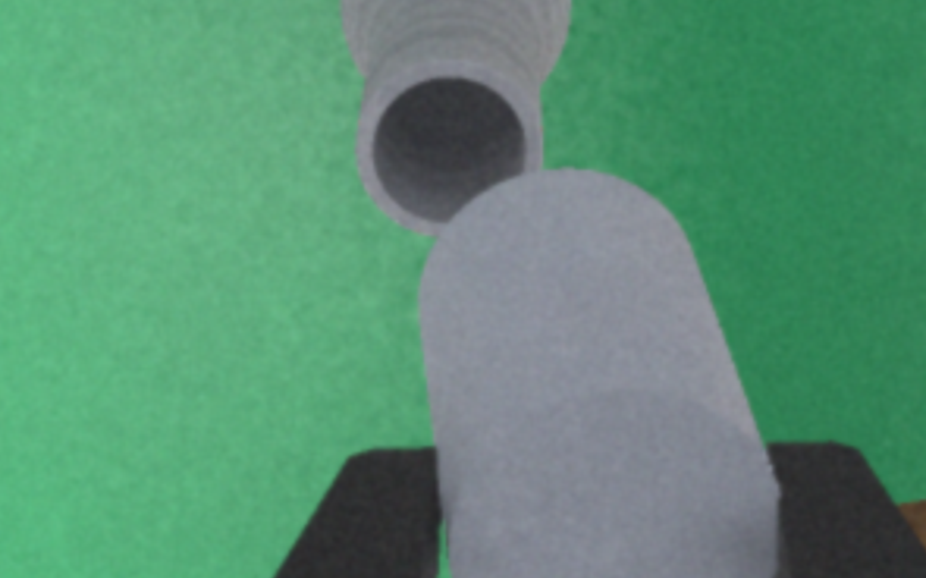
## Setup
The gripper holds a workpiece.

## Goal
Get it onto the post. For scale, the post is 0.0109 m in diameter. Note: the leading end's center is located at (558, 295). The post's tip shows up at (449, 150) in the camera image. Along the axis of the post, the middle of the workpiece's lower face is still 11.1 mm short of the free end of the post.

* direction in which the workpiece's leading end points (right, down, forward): [-0.11, -0.28, 0.95]
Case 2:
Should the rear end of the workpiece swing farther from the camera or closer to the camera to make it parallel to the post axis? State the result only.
closer
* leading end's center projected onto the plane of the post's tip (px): (553, 220)
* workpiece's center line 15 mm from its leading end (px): (593, 441)
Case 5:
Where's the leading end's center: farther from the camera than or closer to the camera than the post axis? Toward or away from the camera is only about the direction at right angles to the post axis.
farther
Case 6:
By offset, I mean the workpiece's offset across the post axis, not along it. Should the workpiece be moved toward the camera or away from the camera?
toward the camera
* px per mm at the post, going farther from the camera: 16.6
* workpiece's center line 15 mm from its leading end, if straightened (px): (567, 419)
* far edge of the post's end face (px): (451, 239)
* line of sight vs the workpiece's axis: 28°
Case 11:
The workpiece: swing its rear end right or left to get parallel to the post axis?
left
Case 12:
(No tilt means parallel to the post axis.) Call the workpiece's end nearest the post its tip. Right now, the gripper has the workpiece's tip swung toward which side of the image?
Left
